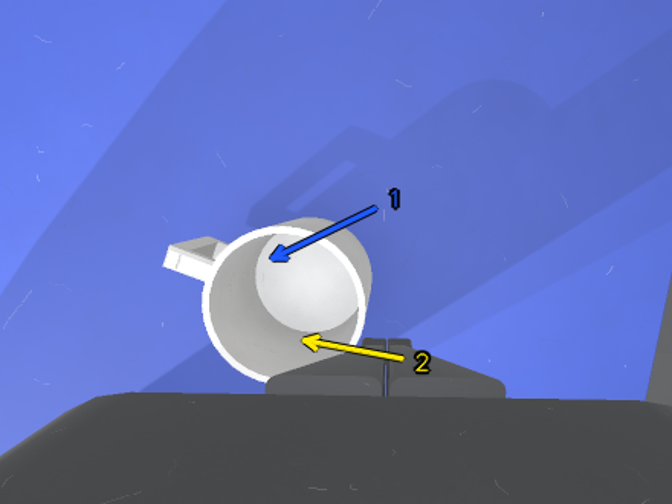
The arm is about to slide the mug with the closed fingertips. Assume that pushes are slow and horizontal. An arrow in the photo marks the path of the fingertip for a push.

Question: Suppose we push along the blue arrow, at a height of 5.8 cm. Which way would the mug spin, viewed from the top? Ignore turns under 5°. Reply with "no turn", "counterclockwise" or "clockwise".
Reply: counterclockwise
